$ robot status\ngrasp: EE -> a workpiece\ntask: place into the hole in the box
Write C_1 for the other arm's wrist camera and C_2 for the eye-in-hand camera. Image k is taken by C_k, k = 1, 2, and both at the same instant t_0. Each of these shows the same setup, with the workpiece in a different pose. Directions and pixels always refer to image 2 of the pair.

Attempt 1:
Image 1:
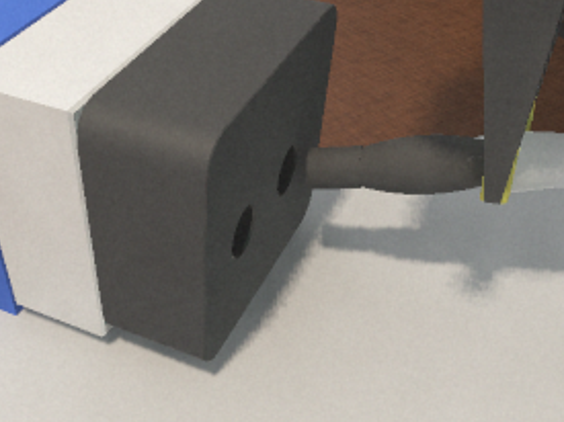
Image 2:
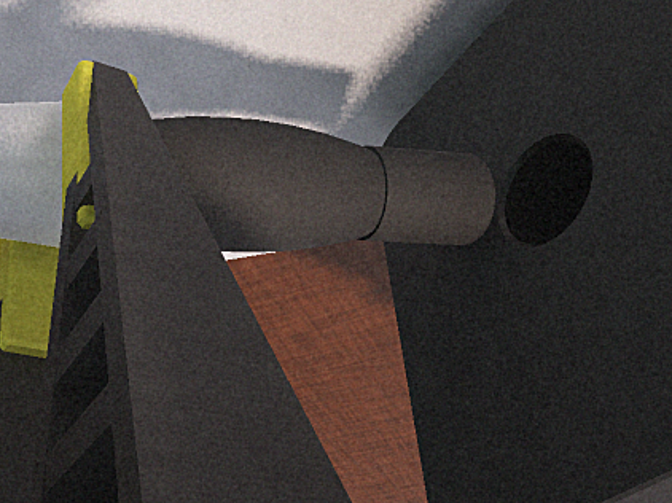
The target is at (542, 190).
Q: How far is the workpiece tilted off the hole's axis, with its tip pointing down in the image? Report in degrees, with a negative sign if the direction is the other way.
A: -17
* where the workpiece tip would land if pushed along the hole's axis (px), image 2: (491, 209)
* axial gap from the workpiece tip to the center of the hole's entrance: 4.3 mm

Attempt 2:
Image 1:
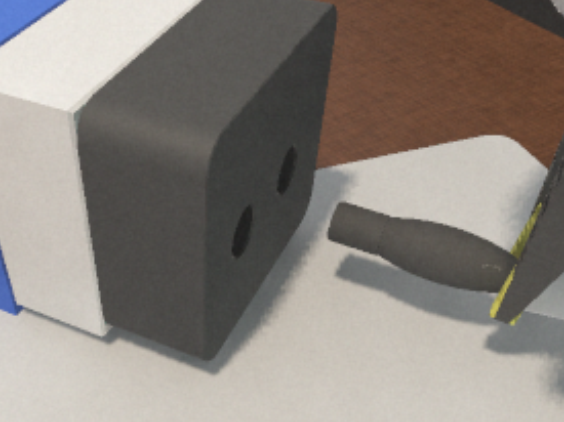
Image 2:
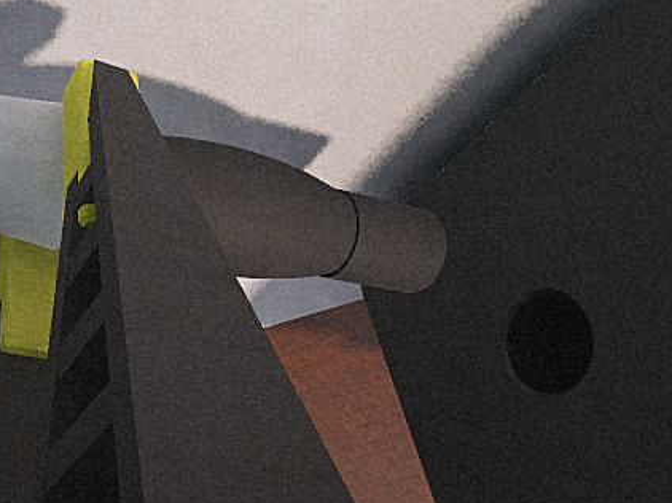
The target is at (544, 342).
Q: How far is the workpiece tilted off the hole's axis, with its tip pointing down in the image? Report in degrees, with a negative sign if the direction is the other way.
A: 1
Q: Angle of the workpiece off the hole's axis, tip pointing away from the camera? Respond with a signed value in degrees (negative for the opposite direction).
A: -1
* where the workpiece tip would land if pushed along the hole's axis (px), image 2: (494, 266)
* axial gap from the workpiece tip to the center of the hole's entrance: 16.4 mm

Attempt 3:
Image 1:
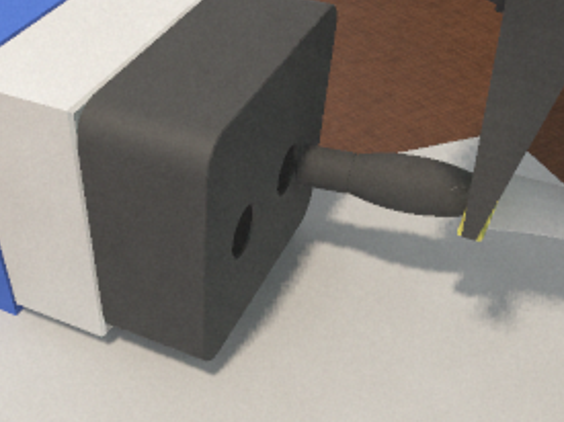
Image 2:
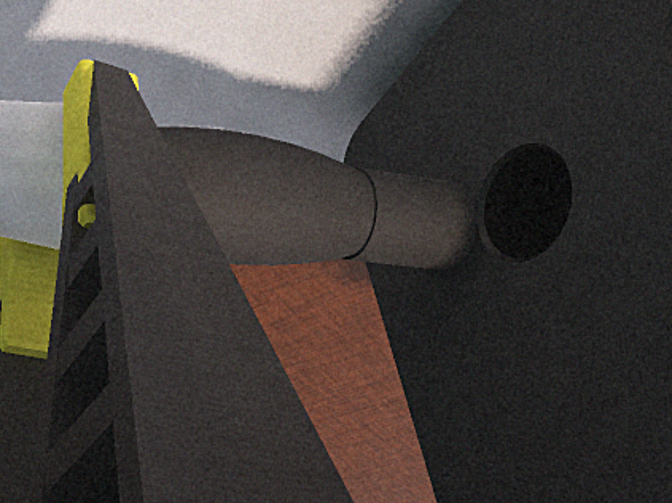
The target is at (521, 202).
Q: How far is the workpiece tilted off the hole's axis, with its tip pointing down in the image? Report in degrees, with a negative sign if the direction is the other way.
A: -5
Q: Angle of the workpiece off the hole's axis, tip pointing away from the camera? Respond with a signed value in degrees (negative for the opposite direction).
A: -3
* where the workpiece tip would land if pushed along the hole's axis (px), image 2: (452, 227)
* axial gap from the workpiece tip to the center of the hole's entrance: 0.7 mm

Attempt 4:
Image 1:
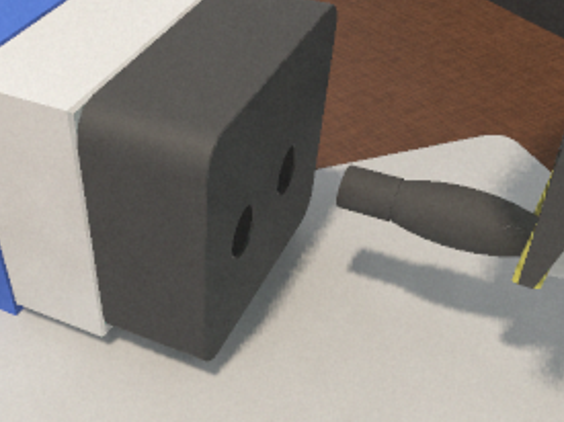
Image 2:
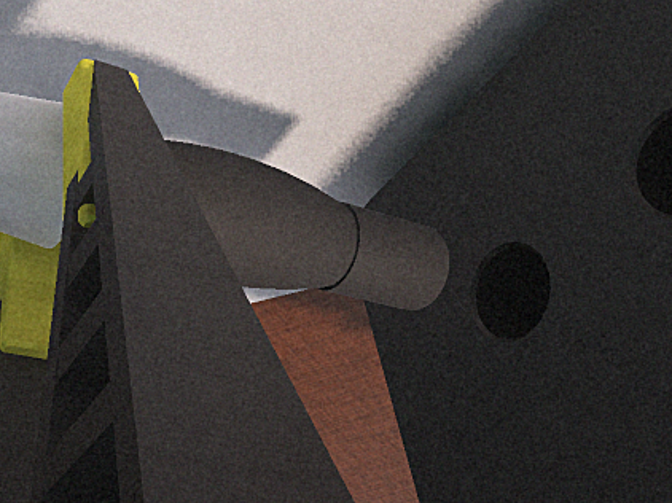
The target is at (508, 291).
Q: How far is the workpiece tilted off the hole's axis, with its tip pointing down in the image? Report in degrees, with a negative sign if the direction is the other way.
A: 0
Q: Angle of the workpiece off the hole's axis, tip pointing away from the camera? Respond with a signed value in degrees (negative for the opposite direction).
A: 0
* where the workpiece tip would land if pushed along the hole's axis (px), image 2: (508, 291)
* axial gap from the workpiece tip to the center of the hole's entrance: 17.7 mm

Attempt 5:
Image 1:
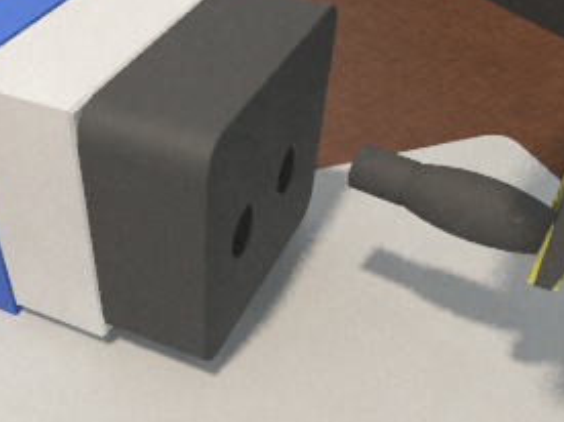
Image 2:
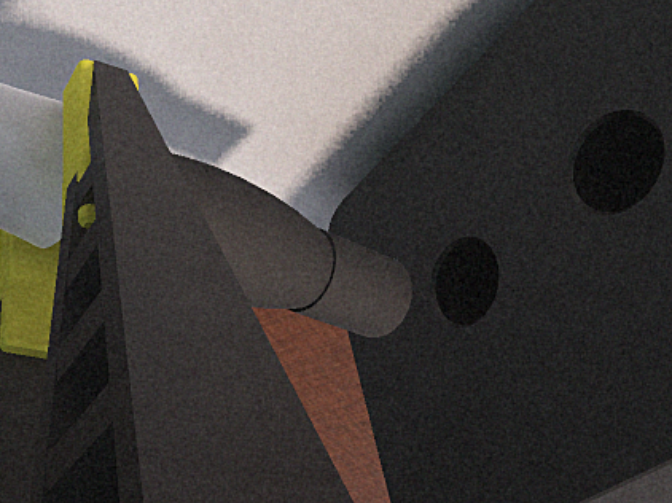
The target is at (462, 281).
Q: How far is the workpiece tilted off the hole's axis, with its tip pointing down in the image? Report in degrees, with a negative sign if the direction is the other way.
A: 6
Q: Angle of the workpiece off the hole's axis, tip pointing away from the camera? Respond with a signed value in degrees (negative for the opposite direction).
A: 6
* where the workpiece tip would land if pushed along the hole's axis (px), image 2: (482, 322)
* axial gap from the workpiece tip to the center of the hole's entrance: 21.0 mm
